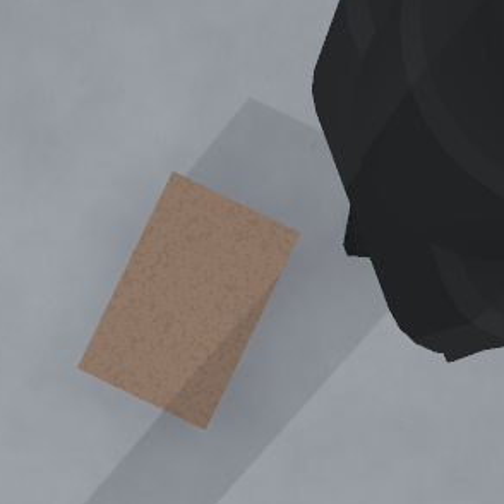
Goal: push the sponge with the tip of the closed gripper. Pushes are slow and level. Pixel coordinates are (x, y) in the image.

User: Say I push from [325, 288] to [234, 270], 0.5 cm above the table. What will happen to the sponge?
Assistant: It slides, and turns counterclockwise by about 20° (seen from above).
